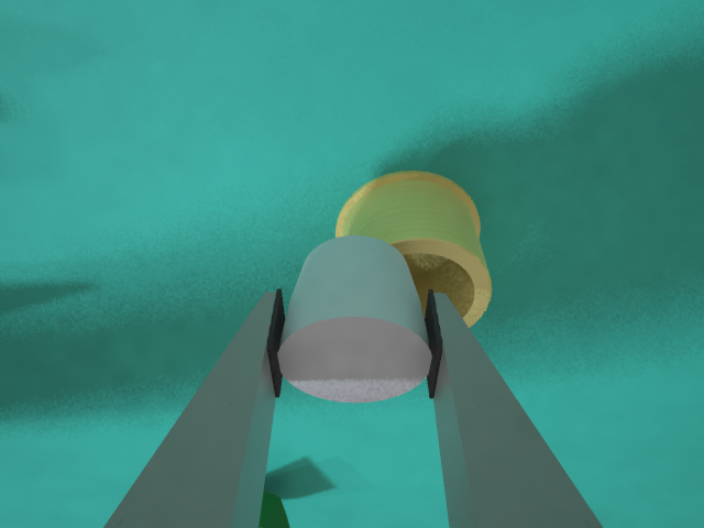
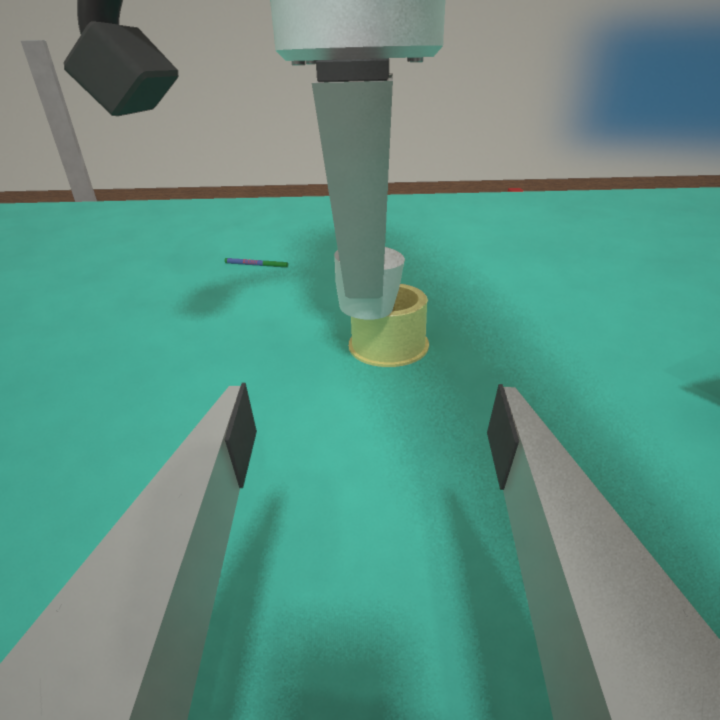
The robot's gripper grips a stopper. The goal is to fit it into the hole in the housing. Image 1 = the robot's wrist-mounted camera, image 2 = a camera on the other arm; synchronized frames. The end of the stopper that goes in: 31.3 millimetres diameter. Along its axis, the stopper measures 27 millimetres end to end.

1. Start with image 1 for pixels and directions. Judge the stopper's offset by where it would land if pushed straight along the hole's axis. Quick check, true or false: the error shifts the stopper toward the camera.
True
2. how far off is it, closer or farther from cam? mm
closer, 13 mm
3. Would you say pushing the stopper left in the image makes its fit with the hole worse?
Yes
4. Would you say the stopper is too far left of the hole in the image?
Yes
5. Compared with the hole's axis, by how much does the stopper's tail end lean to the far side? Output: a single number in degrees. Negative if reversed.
5
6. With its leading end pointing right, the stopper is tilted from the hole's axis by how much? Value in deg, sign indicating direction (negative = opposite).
1
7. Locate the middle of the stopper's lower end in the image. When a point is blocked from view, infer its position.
(355, 274)
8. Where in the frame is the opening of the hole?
(415, 298)
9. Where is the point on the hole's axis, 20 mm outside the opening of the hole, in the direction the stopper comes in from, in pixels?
(422, 357)
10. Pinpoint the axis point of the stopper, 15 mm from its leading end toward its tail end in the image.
(355, 321)
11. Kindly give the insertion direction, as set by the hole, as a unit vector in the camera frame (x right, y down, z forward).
[0.01, -0.65, 0.76]
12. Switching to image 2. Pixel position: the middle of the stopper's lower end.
(366, 307)
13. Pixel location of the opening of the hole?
(388, 298)
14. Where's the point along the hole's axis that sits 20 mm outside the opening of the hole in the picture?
(388, 262)
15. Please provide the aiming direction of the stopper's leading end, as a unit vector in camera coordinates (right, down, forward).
[-0.07, 0.84, 0.54]
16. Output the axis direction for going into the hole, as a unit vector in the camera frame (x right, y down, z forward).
[0.02, 0.85, 0.53]
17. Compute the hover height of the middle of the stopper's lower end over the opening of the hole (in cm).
0.3
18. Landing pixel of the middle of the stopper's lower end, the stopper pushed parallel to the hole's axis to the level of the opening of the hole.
(366, 311)
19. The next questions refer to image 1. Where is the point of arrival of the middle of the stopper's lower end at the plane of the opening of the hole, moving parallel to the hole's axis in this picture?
(355, 267)
